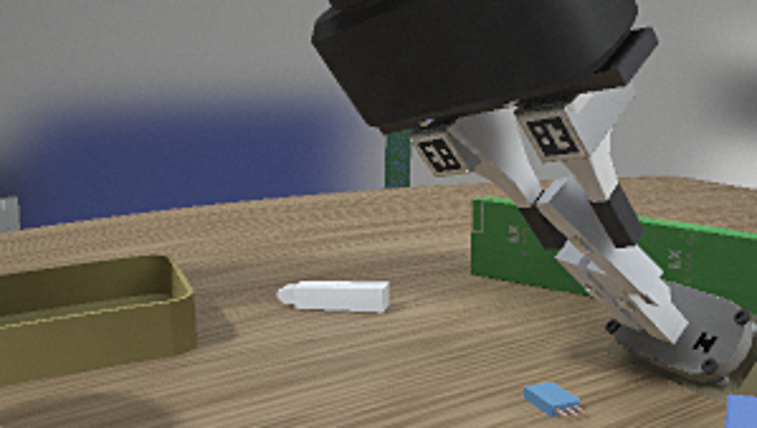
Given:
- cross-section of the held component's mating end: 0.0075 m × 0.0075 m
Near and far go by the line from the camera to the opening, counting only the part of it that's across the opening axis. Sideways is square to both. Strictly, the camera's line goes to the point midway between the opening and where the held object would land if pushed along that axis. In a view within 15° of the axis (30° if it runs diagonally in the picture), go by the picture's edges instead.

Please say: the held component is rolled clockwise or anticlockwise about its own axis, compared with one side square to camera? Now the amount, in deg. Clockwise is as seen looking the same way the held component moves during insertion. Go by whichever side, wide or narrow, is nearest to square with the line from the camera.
Unclear from this view: probably between 4.0 degrees clockwise and 37.0 degrees anticlockwise. A closer look or another angle would help.
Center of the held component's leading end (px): (665, 303)
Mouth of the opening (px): (705, 342)
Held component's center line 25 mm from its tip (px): (617, 256)
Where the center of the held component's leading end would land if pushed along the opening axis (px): (703, 346)
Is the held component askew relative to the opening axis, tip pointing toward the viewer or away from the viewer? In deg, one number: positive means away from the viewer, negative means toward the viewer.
-18.1
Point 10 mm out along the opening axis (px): (692, 328)
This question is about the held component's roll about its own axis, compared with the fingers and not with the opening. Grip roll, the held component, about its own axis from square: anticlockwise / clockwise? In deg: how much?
Unclear from this view: somewhere between 41.0 degrees clockwise and 0.0 degrees. I'd look again from closer, or from another side.
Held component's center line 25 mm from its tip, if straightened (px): (628, 261)
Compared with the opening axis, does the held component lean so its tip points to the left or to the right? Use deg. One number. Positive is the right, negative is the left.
4.1
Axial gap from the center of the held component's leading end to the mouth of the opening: 28.8 mm
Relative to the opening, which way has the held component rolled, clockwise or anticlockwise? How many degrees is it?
Hard to tell from this view: probably between 14.0 degrees clockwise and 27.0 degrees anticlockwise. I'd look again from closer, or from another side.
